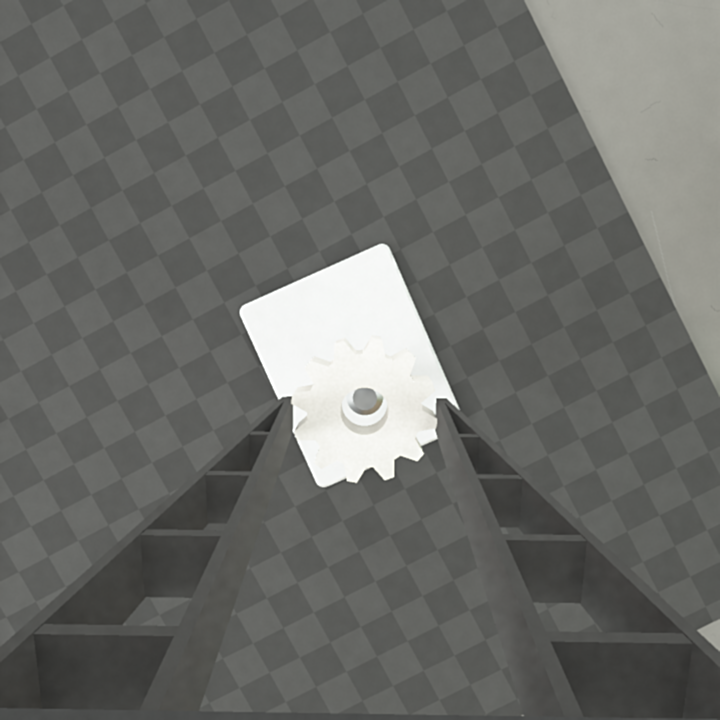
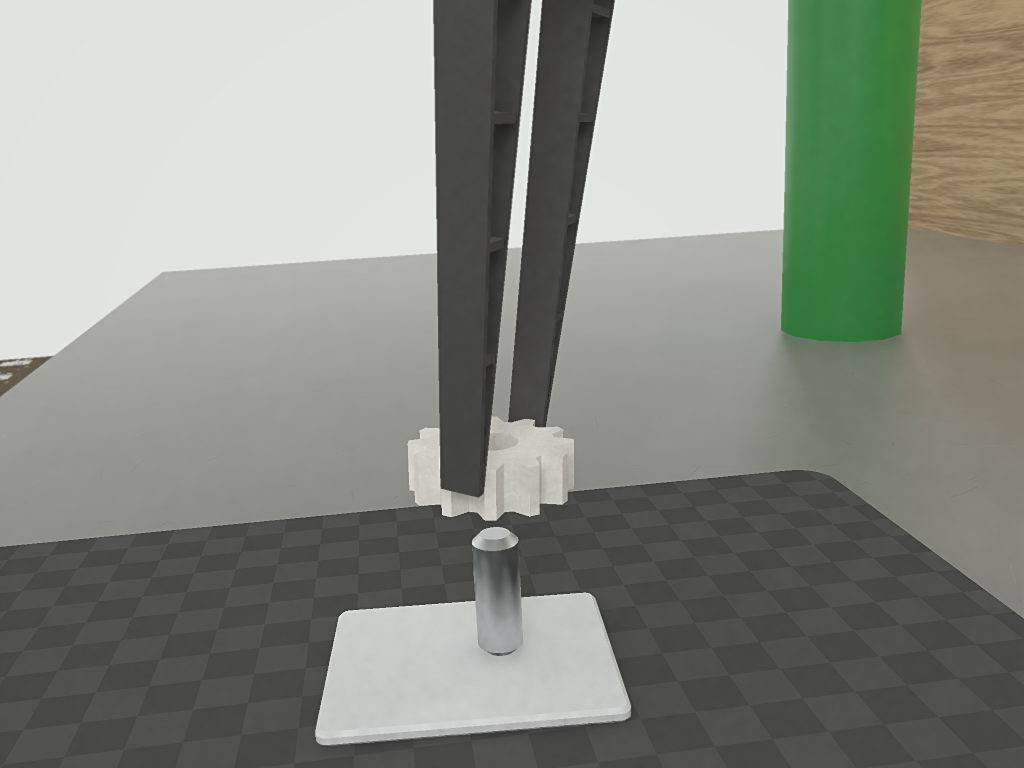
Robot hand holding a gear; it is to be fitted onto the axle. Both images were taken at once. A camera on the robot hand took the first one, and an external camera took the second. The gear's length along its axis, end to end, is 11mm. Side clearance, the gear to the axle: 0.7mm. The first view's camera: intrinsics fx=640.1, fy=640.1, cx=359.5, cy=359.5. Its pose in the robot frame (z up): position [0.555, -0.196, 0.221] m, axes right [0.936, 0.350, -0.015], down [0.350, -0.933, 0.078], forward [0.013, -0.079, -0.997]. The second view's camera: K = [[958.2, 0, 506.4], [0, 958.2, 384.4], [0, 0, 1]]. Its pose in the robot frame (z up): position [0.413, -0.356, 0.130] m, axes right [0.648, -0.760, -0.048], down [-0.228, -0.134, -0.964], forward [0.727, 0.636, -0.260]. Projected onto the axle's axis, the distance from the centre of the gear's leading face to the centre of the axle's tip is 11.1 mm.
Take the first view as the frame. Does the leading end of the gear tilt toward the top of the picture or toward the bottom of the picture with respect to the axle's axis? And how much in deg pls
Up, 2°
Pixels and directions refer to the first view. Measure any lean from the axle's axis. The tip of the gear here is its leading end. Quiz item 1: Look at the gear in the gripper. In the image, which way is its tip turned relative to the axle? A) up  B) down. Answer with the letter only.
A
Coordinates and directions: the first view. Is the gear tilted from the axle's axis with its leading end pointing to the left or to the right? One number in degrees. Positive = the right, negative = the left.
0
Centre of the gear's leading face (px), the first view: [364, 403]
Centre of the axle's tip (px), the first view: [364, 398]
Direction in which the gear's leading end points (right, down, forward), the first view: [0.01, -0.12, 0.99]
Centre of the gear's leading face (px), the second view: [491, 487]
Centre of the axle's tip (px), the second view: [494, 533]
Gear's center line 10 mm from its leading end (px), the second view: [491, 445]
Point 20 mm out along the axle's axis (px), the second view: [490, 450]
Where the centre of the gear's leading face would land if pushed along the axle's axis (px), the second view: [494, 533]
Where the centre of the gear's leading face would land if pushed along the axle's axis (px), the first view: [364, 397]
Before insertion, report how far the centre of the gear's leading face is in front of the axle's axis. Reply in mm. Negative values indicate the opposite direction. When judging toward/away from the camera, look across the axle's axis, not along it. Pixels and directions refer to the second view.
0.0
